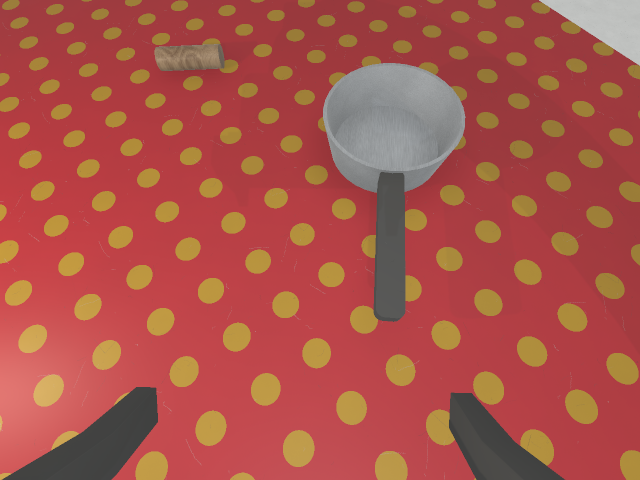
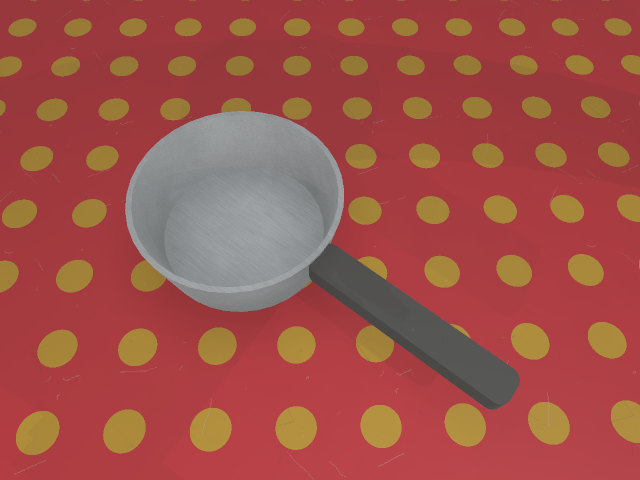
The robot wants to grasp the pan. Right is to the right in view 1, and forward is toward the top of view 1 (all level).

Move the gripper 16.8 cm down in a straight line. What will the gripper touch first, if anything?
The table
